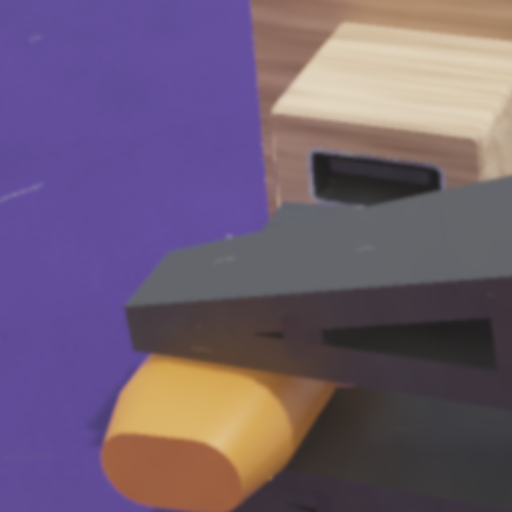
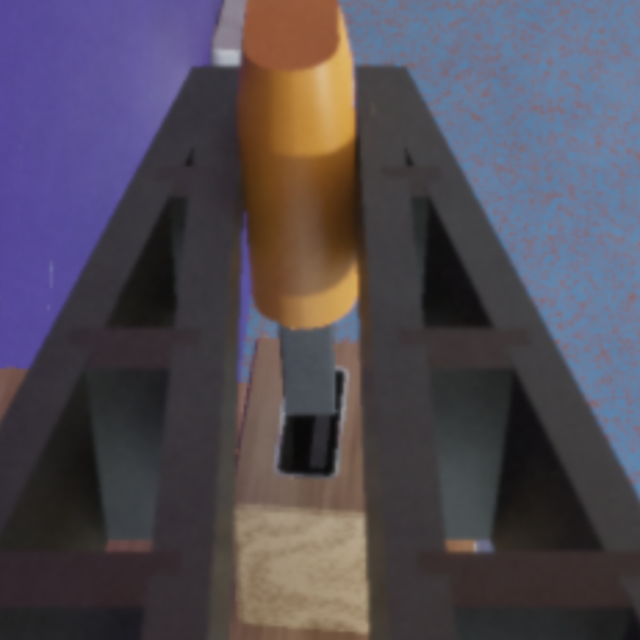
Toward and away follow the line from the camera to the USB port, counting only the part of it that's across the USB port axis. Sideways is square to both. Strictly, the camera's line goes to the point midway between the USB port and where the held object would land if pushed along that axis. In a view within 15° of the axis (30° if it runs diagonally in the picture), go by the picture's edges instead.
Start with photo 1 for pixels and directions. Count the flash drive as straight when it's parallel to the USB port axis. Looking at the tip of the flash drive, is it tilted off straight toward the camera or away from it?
Toward

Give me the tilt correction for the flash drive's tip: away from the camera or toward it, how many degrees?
Away from the camera, 2°

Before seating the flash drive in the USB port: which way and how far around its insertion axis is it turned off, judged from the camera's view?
counterclockwise 6°

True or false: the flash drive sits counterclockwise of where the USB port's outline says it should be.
True.

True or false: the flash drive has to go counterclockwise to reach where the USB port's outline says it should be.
False.
